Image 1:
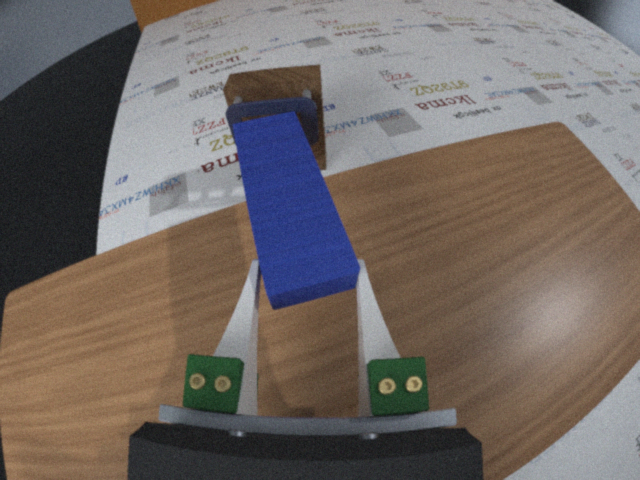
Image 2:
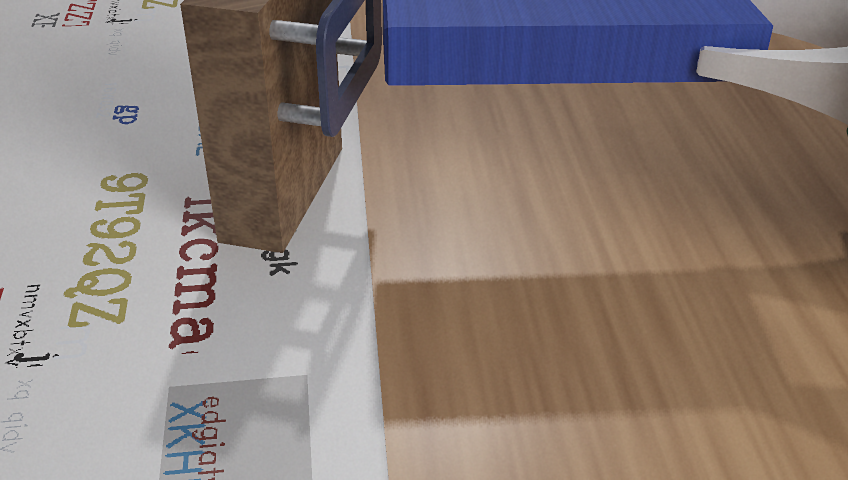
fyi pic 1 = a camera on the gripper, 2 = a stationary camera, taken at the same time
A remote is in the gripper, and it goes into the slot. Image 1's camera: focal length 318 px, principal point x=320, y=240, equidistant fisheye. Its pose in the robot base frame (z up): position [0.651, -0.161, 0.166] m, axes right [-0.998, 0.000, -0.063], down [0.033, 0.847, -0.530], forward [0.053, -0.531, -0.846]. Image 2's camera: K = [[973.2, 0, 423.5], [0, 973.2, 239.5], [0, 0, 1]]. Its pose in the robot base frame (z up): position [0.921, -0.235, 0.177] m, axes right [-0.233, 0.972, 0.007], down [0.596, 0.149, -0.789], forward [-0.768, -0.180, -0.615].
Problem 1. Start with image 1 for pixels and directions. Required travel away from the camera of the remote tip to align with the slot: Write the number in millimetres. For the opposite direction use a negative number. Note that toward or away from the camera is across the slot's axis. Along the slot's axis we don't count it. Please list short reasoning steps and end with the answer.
Image 1: tip at x=265, y=127, slot at x=272, y=126
Image 2: tip at x=383, y=31, slot at x=356, y=43
Let g be the gap along the axis, d the offset away from image 1's camera, and s the offset to the right in image 1
s ≈ -3.8 mm
In image 1 it looks 1.5 mm out along the axis: 0.62 g + 0.79 d + 0.01 s = 1.5
In image 2 it looks 7.0 mm out along the axis: 0.96 g + 0.04 d + 0.27 s = 7.0
Solving: g = 8.6 mm, d = -4.8 mm
So: 4.8

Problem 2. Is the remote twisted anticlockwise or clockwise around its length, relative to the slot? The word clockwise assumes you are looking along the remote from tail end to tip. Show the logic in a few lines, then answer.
Across its tip, its midline runs from x=236, y=134 to x=293, y=122
Matched to the slot, that would run from x=237, y=135 to x=293, y=120
So it's rolled about 4° clockwise
So: clockwise

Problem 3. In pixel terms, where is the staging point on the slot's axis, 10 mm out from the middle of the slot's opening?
x=270, y=136

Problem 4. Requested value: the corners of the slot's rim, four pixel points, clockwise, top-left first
x=240, y=117, x=300, y=112, x=303, y=135, x=246, y=139

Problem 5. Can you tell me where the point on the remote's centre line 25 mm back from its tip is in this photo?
x=273, y=156

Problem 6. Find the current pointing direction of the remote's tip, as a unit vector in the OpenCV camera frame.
[-0.29, -0.81, 0.52]

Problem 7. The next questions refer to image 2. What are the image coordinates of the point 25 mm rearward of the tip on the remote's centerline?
x=475, y=30

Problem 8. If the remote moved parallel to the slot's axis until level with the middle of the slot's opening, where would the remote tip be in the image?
x=353, y=27

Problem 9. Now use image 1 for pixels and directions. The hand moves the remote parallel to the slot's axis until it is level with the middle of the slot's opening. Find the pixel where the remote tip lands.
x=266, y=118
